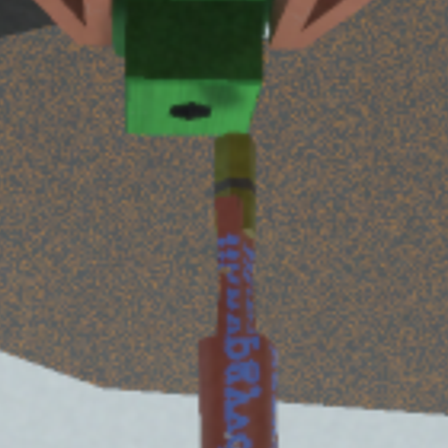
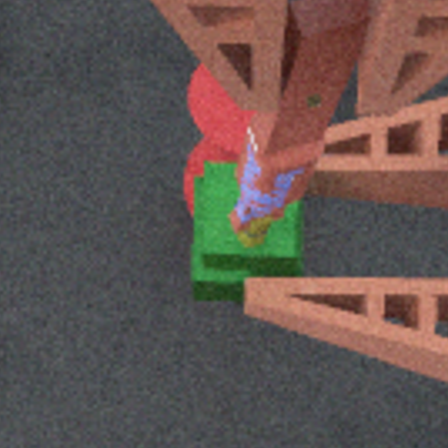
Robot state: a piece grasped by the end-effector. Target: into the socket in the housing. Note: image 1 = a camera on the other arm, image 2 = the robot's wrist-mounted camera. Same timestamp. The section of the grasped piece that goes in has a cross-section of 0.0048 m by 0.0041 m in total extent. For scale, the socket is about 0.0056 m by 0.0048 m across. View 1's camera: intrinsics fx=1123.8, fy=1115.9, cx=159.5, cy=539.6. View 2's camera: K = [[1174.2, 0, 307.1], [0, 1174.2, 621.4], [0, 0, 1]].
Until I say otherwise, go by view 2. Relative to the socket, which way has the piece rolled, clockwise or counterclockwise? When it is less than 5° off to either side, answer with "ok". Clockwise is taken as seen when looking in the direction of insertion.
counterclockwise

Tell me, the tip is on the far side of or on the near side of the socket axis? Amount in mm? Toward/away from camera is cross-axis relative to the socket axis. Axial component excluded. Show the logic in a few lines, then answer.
View 2: tip at (250, 233), socket at (251, 208)
View 1: tip at (234, 139), socket at (190, 111)
Let g be the gap along the axis, d the offset away from view 2's camera, and s the offset to the right in view 2
s ≈ 0.4 mm
In view 2 it looks -3.7 mm out along the axis: 0.33 g + 0.94 d = -3.7
In view 1 it looks 3.0 mm out along the axis: 0.93 g - 0.06 d - 0.36 s = 3.0
Solving: g = 3.1 mm, d = -5.0 mm
=> near side, 5.0 mm

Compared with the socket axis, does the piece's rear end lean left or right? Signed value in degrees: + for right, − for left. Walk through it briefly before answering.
Tip at (250, 233)
50 mm back along its center line: (301, 97)
If it were straight, that would be at (269, 89)
The difference has a component of 32.1 px right
At about 8.77 px/mm, that's 32.1 / 8.77 = 3.7 mm
Its rear end leans asin(3.7 / 50) = 4° that way, so its tip points left
=> 4

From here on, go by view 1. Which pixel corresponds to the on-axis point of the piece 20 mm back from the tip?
(237, 312)

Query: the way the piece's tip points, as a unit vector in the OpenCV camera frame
[-0.01, -1.00, 0.08]

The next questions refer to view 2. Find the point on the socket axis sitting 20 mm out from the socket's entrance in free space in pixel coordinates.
(257, 159)

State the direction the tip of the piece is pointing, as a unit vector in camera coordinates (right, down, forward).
[-0.16, -0.01, 0.99]

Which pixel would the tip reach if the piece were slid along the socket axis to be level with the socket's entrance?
(249, 240)

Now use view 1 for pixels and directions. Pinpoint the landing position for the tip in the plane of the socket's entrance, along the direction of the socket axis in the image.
(234, 112)

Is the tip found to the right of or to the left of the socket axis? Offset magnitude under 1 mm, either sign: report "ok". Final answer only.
right

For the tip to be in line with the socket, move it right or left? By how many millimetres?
left, 5.0 mm
